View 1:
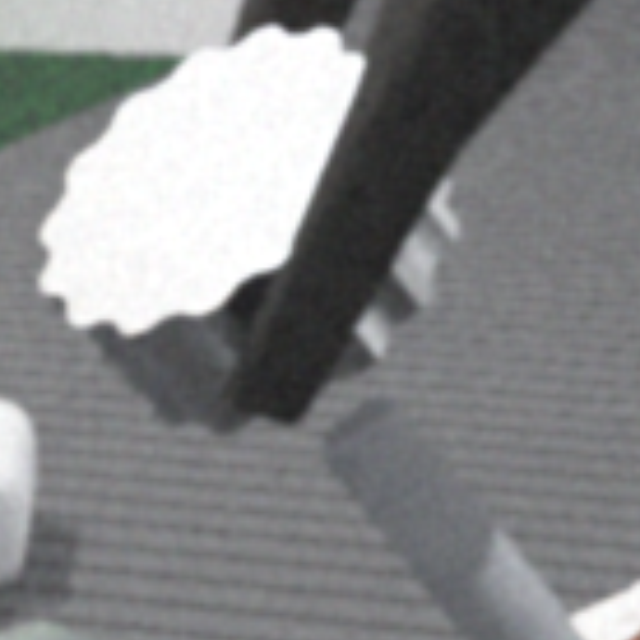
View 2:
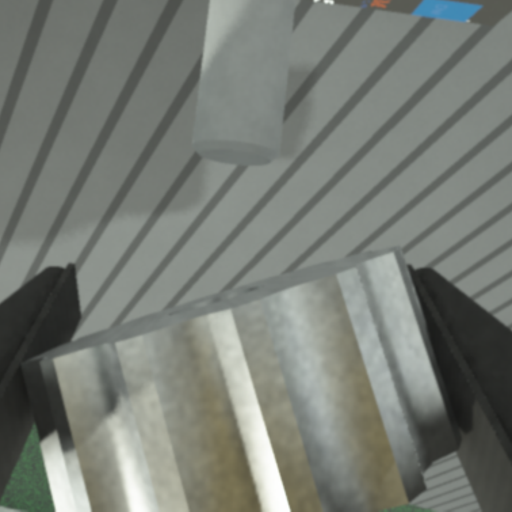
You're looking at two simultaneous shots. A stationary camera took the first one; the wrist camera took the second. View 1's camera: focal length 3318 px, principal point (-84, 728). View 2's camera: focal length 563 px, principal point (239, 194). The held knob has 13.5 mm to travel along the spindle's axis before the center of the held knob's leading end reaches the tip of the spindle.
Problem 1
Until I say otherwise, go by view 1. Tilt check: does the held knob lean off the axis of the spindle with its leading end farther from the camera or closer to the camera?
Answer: farther

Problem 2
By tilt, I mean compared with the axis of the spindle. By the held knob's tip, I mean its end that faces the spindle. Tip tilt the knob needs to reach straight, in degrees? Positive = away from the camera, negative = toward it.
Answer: -23°

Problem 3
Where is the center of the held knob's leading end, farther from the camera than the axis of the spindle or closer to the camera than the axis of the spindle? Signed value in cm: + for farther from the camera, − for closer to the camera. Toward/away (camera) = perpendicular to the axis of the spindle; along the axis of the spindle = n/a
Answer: 0.00

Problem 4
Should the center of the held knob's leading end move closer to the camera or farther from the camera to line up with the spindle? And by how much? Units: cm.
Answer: 0.00 cm
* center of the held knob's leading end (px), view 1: (289, 284)
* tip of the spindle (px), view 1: (354, 422)
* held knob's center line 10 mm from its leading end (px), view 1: (230, 211)
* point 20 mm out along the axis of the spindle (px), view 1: (217, 249)
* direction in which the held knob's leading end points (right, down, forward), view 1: [0.58, 0.55, 0.60]
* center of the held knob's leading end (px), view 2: (216, 299)
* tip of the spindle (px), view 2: (234, 158)
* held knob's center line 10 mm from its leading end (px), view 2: (249, 412)
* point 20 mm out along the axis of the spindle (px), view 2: (210, 369)
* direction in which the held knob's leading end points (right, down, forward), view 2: [-0.29, -0.95, 0.12]
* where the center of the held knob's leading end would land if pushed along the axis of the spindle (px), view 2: (233, 151)
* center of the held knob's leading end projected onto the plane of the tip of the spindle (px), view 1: (380, 400)
